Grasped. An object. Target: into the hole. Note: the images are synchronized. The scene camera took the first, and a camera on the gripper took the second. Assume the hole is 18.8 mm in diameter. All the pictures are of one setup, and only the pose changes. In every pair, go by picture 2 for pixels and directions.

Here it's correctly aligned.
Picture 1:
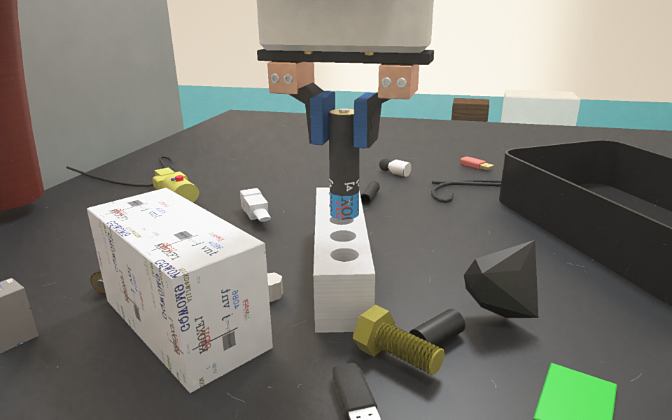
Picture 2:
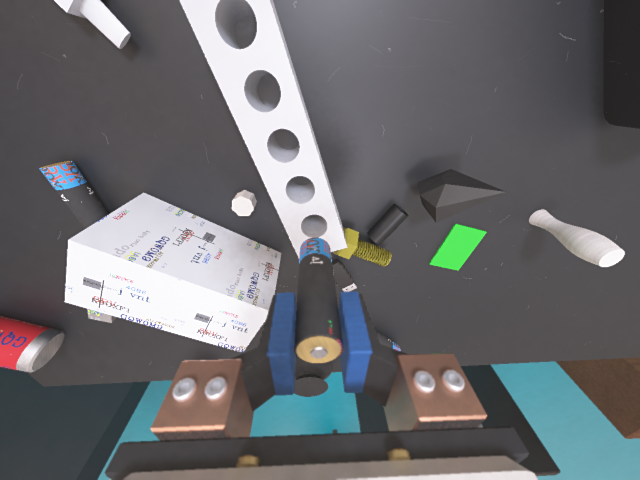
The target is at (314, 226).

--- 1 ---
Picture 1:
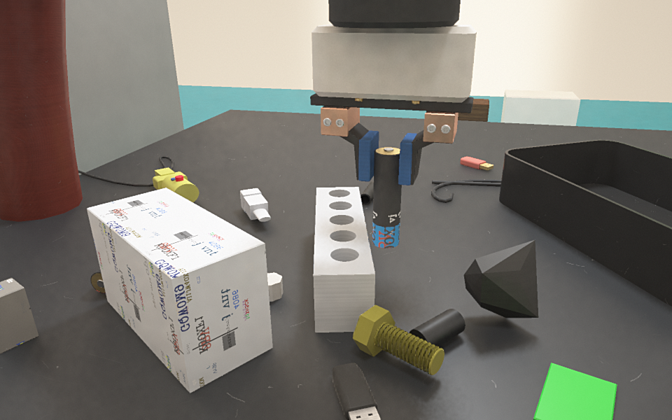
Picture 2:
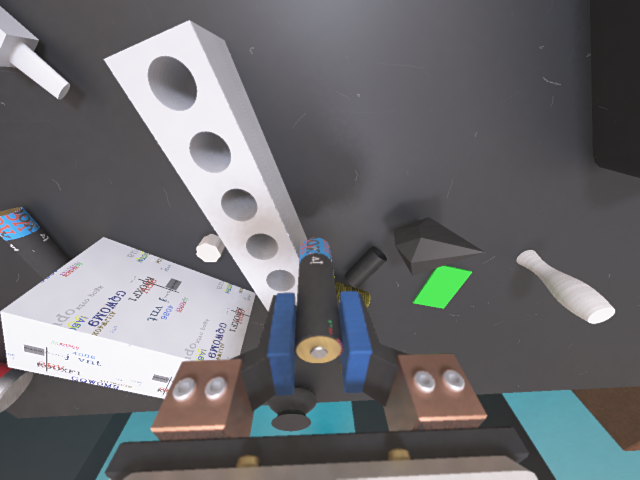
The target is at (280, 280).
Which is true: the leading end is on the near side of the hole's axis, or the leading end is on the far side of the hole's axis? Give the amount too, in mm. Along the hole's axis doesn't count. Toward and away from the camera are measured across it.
26.2 mm to the near side
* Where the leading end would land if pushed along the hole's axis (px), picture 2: (315, 249)

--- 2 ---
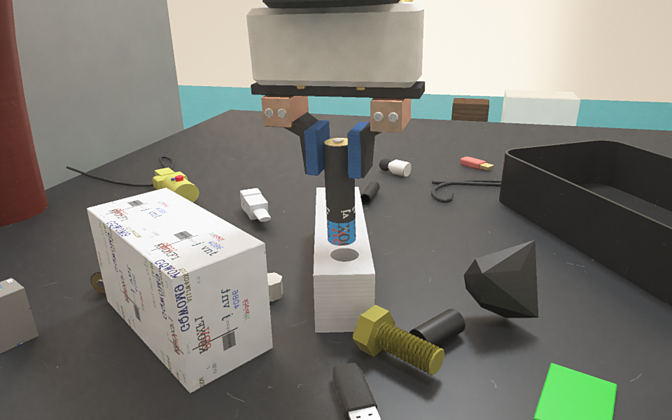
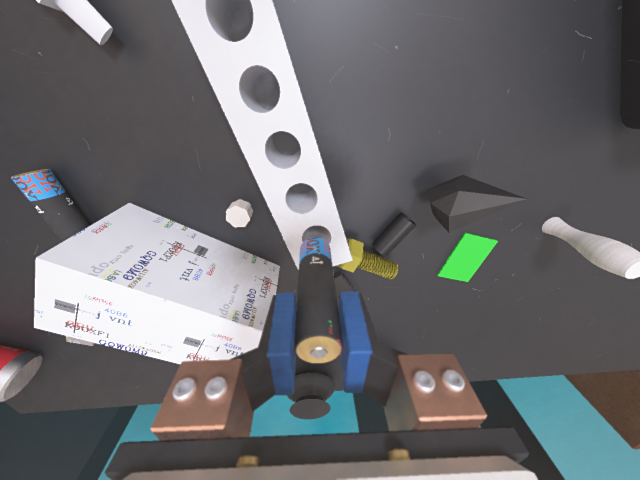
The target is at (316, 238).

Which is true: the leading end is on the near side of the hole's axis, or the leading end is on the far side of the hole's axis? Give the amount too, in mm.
1.2 mm to the far side
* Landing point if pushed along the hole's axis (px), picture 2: (314, 240)

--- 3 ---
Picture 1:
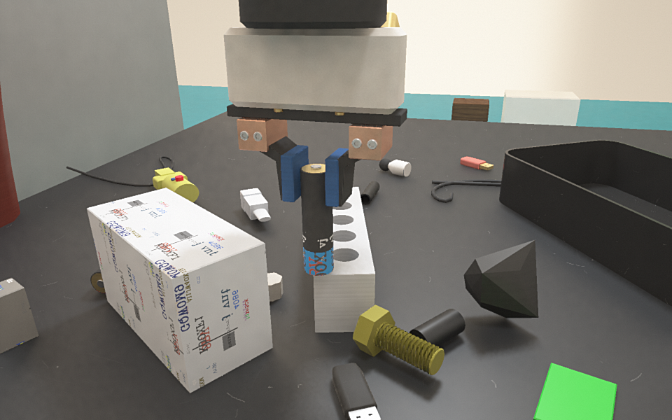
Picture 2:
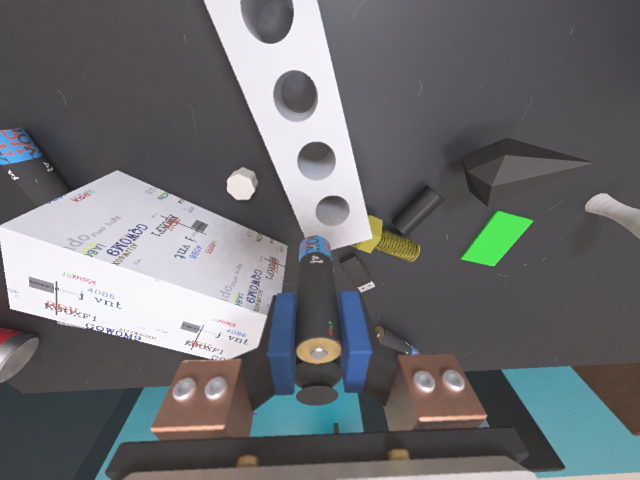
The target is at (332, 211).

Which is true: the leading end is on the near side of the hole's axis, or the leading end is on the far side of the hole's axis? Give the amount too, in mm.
22.6 mm to the far side
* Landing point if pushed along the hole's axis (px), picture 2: (314, 246)

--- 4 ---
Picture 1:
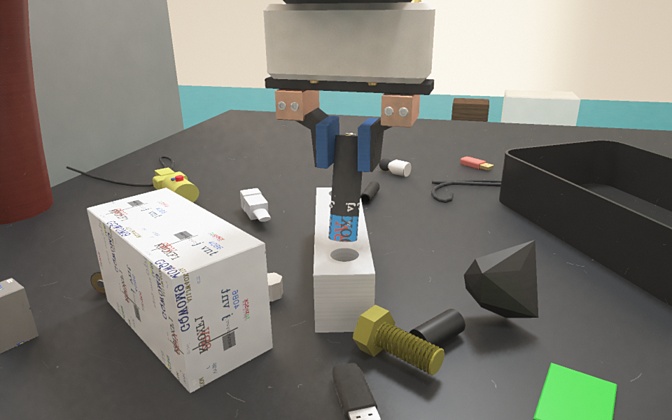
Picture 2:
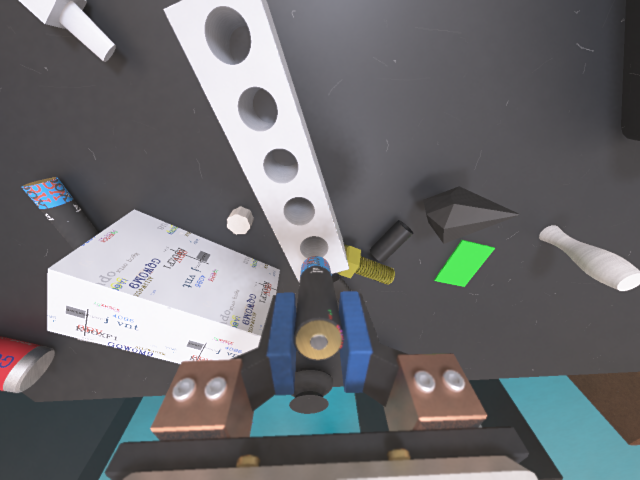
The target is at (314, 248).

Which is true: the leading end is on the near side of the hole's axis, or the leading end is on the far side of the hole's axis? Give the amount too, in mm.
6.3 mm to the far side
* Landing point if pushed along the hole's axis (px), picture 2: (315, 256)
